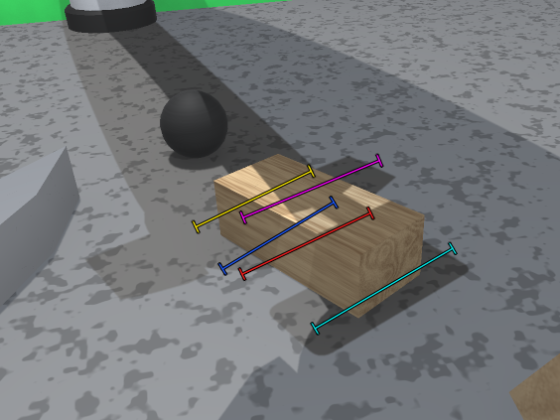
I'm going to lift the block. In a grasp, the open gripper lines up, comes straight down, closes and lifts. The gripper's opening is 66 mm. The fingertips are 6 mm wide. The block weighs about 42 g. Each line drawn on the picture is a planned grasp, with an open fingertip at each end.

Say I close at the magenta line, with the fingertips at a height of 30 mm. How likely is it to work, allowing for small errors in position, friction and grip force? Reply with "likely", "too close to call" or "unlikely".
unlikely
